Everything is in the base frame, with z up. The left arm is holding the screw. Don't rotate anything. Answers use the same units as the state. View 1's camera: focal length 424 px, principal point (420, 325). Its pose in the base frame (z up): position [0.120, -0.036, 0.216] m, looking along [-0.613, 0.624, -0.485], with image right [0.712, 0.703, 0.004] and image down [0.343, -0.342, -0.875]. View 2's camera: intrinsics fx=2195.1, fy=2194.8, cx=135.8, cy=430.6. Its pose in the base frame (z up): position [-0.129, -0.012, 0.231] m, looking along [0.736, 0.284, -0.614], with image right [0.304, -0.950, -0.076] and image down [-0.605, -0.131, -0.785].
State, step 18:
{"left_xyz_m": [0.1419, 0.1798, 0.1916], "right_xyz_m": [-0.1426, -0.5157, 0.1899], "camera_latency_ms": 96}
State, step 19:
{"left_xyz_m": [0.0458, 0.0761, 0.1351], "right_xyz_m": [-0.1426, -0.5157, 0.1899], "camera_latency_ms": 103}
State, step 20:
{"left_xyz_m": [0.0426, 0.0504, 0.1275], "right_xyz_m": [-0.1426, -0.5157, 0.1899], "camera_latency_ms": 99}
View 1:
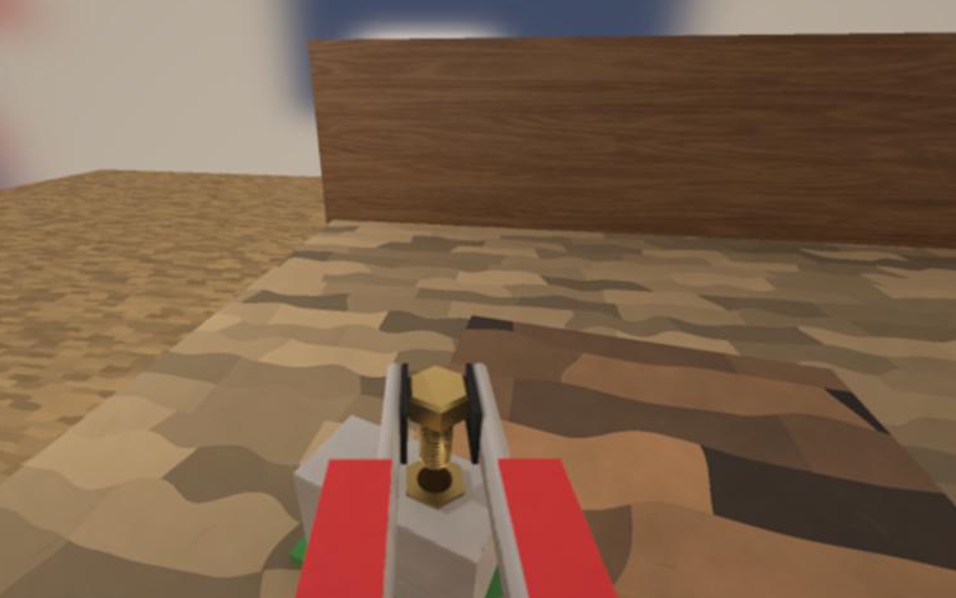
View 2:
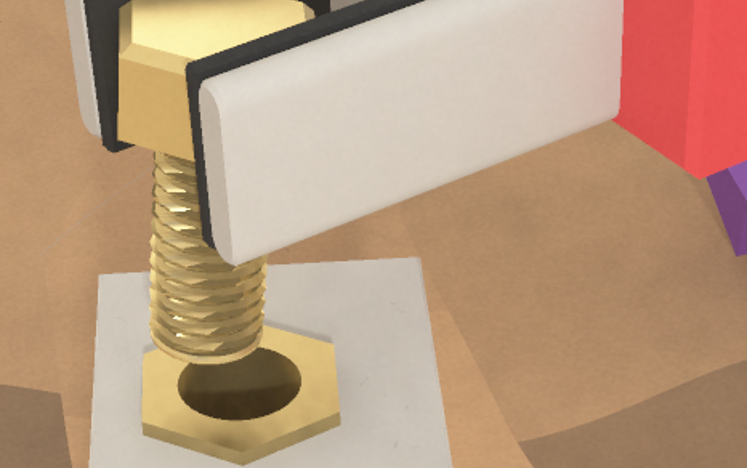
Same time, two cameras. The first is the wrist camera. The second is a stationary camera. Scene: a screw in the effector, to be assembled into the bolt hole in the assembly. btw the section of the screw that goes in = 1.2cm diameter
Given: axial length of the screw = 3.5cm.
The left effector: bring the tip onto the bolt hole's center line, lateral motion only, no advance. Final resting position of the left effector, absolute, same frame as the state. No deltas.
[0.0449, 0.0478, 0.1275]
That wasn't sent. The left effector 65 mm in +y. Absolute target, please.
[0.0426, 0.1154, 0.1275]
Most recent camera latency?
99 ms
